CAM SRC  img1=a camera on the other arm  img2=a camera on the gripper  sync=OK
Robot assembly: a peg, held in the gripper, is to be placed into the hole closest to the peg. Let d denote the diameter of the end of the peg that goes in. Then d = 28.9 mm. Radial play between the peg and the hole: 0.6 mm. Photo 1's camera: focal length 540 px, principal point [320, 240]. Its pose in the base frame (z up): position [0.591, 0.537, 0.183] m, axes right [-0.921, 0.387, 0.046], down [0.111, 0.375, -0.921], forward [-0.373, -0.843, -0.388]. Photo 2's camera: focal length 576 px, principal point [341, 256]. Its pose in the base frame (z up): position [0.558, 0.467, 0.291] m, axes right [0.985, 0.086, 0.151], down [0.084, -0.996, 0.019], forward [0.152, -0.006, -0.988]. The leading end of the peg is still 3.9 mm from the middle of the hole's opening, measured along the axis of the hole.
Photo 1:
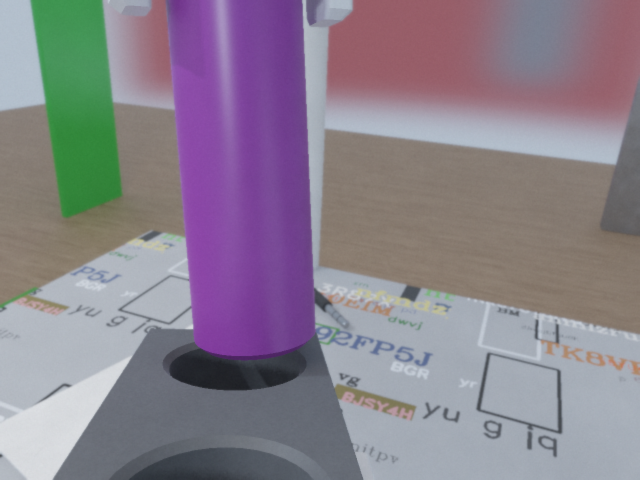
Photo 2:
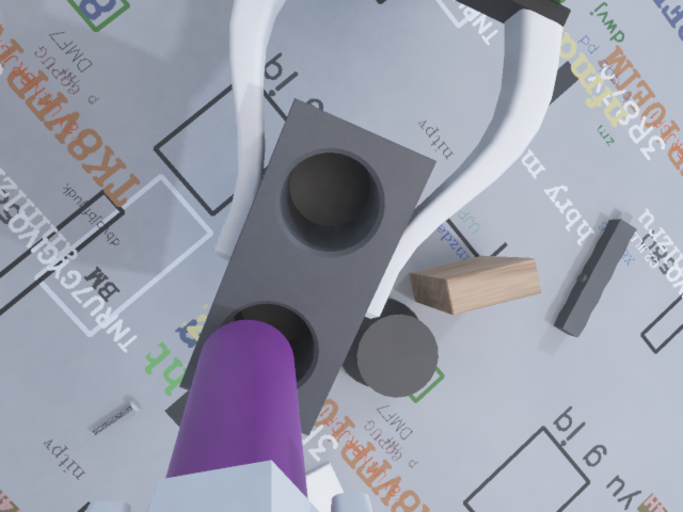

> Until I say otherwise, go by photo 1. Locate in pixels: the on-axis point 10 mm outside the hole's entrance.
[237, 319]
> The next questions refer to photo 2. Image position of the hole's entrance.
[266, 350]
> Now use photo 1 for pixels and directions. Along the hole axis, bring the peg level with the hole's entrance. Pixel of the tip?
[255, 354]
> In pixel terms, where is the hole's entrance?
[236, 360]
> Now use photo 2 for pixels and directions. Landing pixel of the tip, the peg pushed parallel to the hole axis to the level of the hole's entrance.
[248, 356]
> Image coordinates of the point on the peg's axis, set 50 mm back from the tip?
[239, 453]
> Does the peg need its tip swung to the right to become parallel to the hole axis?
yes
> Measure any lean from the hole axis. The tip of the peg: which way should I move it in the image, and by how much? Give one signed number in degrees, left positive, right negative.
-6°
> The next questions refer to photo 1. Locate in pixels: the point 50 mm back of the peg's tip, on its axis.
[243, 126]
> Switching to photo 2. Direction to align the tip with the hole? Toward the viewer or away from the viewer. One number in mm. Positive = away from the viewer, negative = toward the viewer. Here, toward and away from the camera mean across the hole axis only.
-3.8
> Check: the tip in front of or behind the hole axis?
behind
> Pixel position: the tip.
[247, 361]
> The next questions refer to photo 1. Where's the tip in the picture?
[256, 338]
